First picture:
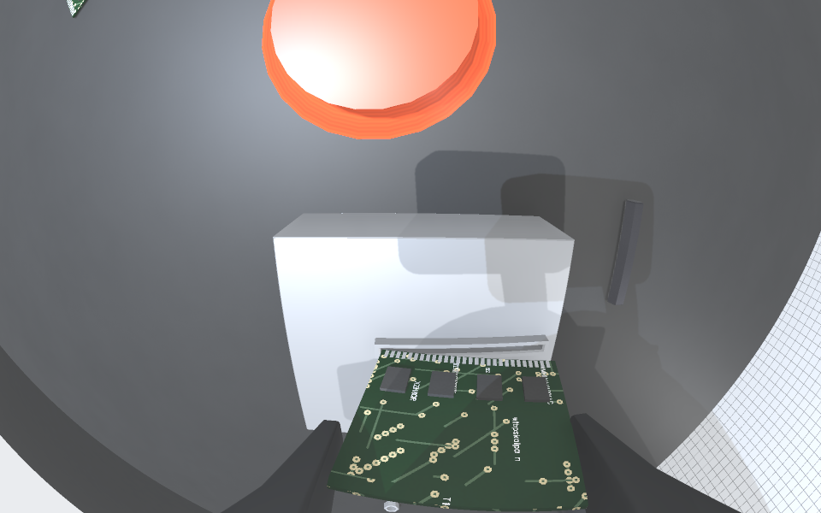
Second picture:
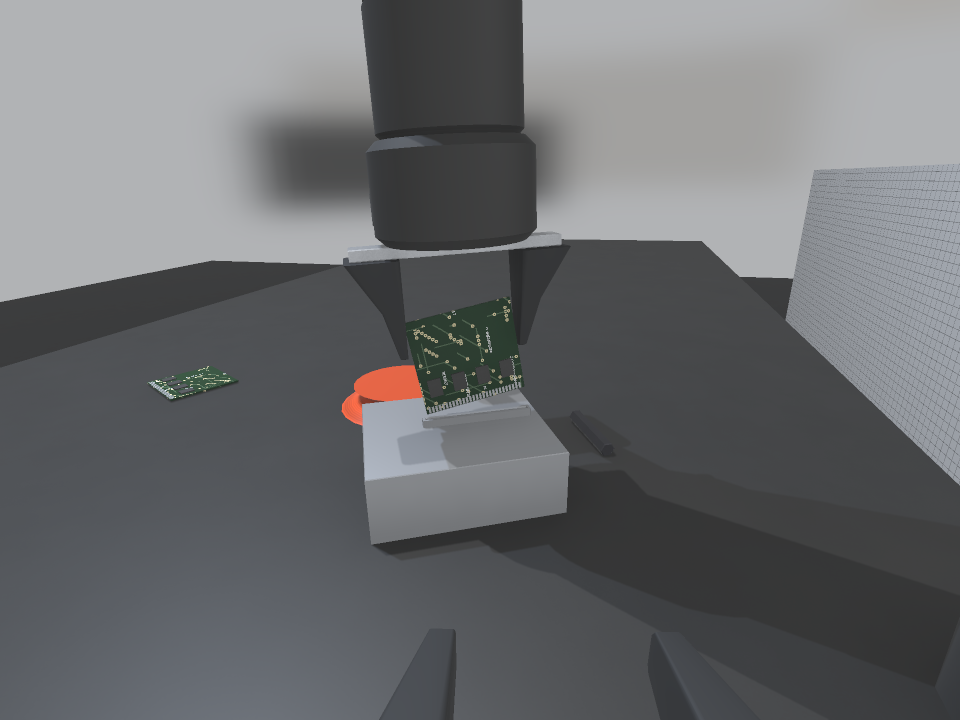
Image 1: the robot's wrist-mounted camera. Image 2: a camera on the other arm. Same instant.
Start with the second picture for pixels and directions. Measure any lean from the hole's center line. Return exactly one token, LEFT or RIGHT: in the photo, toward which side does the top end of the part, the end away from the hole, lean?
LEFT

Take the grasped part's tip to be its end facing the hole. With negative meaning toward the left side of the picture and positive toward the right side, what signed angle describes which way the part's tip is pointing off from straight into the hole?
+10°

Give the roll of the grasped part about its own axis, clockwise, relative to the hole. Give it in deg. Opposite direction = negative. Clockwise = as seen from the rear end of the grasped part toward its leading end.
-1

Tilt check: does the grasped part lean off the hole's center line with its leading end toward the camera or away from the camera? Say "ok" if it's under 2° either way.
Away

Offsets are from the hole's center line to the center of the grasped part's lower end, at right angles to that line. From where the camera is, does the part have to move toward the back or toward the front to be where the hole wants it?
front

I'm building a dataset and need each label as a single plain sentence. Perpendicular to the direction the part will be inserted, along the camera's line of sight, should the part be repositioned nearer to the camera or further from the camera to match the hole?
It should be repositioned nearer to the camera.
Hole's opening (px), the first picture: (464, 351)
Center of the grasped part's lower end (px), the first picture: (468, 358)
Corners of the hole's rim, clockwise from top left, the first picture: (381, 349), (542, 345), (541, 350), (382, 354)
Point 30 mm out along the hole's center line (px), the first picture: (479, 410)
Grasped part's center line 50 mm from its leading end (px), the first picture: (458, 487)
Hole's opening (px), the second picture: (477, 412)
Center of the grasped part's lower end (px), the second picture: (476, 400)
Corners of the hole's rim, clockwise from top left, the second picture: (426, 417), (524, 406), (525, 407), (427, 419)
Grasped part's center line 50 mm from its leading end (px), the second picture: (459, 319)
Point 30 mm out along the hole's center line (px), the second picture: (476, 363)
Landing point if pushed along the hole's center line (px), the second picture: (476, 411)
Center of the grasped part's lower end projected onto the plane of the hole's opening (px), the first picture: (465, 346)
